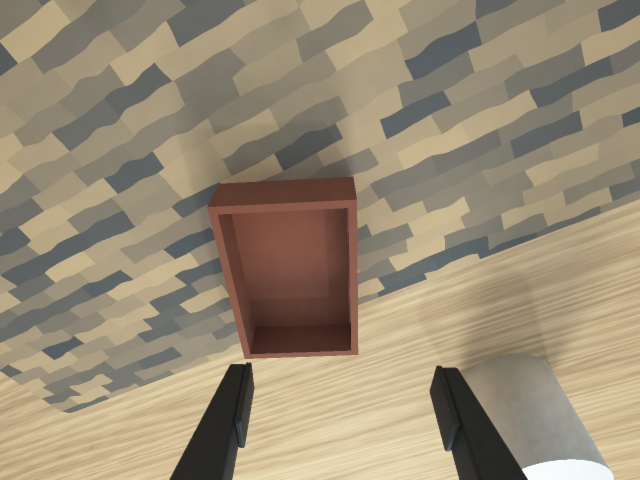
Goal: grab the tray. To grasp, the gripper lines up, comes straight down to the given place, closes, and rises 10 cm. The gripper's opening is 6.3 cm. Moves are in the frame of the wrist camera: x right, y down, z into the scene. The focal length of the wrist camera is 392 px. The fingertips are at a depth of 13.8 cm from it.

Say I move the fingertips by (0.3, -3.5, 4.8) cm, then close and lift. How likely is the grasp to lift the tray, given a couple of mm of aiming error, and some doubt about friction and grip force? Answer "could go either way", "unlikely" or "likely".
unlikely

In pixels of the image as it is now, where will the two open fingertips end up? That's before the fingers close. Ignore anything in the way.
(277, 265) and (410, 267)

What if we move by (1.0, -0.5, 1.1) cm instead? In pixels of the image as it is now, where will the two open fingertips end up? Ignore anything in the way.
(285, 351) and (450, 353)

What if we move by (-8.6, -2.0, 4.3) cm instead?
(81, 299) and (219, 301)

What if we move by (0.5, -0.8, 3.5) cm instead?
(279, 330) and (422, 333)

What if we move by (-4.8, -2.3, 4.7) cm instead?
(168, 291) and (302, 293)
